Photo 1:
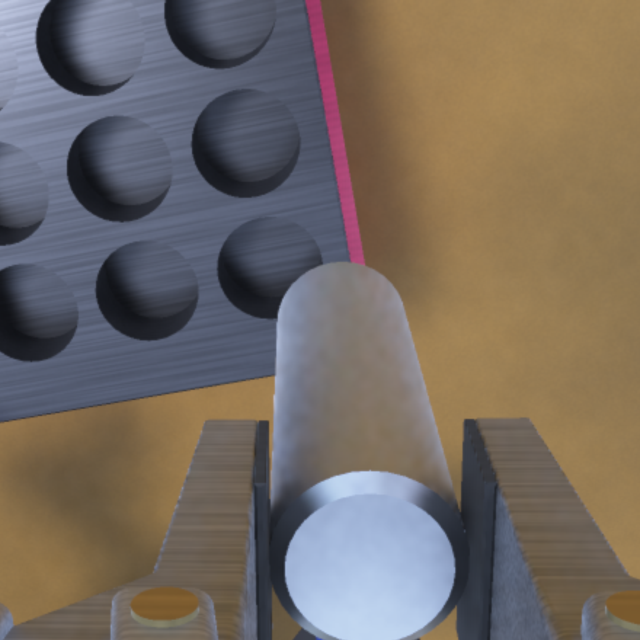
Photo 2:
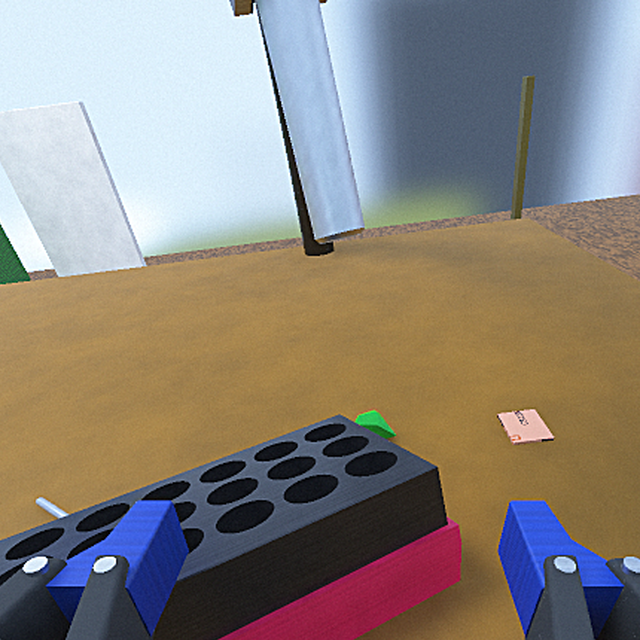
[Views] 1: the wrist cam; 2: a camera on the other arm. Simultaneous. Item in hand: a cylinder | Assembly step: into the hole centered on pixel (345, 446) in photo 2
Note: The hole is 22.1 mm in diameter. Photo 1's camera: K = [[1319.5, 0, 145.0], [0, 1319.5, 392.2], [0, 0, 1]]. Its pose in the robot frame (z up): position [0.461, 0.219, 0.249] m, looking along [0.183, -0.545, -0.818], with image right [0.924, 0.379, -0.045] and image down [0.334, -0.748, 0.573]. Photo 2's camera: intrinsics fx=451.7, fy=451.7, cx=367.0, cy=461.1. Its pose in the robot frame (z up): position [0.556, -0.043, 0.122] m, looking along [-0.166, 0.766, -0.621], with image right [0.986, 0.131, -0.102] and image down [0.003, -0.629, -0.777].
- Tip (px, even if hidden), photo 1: (340, 320)
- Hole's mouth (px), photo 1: (245, 144)
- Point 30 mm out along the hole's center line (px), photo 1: (240, 171)
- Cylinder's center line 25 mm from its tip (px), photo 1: (347, 377)
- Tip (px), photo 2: (341, 238)
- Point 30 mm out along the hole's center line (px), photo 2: (328, 383)
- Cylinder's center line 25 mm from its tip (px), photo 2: (323, 158)
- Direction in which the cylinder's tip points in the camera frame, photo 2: [0.22, 0.88, 0.41]
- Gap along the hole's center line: 82.7 mm
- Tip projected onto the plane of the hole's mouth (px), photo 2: (387, 443)
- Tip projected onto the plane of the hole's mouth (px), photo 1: (327, 202)
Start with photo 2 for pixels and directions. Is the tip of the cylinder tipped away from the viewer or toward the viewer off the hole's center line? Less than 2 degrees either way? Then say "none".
none
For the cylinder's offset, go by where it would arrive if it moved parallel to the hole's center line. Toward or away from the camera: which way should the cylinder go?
Away from the camera
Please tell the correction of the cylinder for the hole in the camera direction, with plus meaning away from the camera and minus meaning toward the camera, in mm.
+9.0 mm
